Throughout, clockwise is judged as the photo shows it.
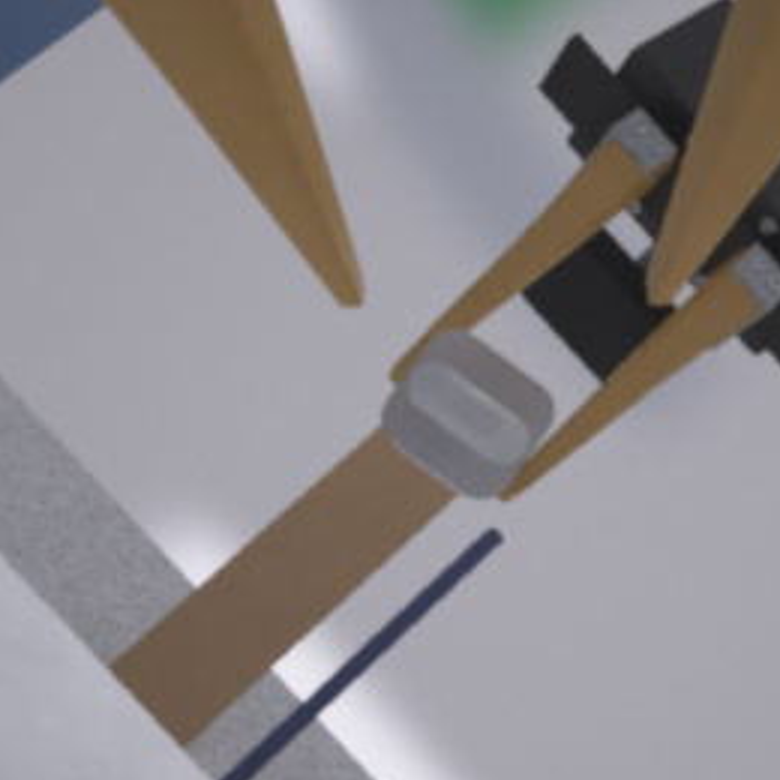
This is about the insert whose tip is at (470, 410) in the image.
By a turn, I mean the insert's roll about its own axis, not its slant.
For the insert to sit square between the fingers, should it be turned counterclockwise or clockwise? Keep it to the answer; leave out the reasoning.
Clockwise
